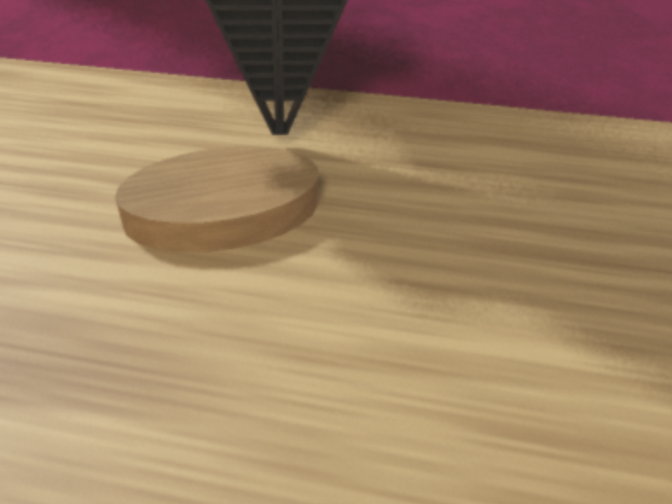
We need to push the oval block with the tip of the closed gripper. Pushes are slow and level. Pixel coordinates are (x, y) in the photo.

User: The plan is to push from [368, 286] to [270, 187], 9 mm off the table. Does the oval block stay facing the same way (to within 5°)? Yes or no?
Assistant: No
